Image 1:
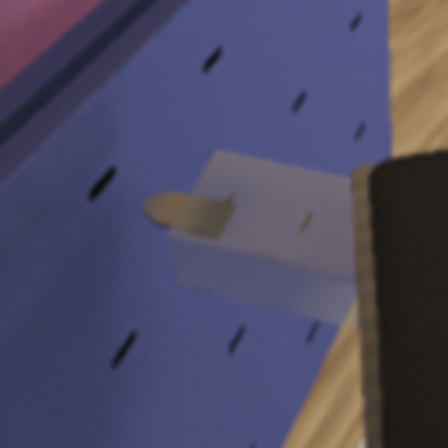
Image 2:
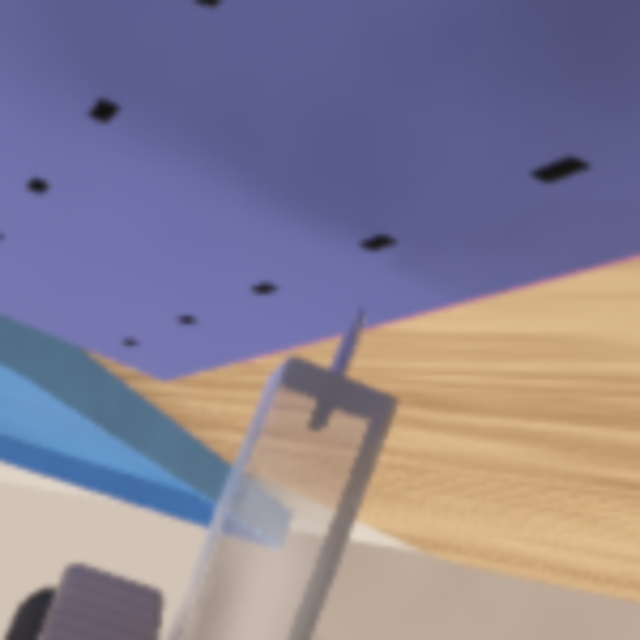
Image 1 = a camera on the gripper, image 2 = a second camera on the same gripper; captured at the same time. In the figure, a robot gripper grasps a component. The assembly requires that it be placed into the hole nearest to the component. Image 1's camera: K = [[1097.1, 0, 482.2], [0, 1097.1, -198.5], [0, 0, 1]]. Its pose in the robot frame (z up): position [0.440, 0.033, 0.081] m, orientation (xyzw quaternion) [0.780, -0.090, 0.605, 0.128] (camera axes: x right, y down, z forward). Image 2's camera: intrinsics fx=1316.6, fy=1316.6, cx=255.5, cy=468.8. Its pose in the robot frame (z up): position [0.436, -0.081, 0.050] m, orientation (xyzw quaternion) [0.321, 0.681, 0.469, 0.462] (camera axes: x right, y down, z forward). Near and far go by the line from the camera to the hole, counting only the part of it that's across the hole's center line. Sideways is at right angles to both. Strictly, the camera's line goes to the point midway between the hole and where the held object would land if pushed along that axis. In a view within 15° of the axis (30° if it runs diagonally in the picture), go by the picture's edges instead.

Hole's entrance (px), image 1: (102, 183)
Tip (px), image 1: (144, 203)
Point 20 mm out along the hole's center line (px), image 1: (272, 216)
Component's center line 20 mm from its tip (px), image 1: (319, 243)
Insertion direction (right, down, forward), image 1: [-0.97, -0.09, 0.23]
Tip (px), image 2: (361, 311)
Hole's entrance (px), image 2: (377, 243)
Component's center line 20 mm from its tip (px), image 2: (267, 556)
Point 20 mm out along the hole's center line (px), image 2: (294, 484)
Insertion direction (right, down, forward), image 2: [0.33, -0.94, 0.13]
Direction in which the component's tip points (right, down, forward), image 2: [0.36, -0.92, 0.15]
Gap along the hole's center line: 6 mm
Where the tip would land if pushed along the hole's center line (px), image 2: (386, 239)
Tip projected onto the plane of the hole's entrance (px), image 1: (94, 193)
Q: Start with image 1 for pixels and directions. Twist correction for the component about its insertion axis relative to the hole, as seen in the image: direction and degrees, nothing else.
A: clockwise 13°
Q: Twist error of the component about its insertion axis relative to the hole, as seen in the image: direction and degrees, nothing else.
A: counterclockwise 13°
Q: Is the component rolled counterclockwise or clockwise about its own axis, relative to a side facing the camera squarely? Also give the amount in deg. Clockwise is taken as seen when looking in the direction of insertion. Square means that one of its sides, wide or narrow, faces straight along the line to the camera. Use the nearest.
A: Hard to tell from this view: probably between 60 degrees clockwise and 23 degrees clockwise. I'd look again from closer, or from another side.
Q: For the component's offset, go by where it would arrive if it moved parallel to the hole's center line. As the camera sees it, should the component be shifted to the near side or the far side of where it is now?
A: the far side
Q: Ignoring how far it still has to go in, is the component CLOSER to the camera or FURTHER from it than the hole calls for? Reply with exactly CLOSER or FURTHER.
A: CLOSER
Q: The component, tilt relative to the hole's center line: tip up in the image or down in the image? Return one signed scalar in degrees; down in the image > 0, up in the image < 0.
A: -2
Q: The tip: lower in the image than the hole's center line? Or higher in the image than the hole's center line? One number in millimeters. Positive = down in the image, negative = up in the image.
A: 1
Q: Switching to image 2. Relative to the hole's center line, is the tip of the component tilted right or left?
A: Right
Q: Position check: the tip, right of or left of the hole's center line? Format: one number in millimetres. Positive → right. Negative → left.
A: 0
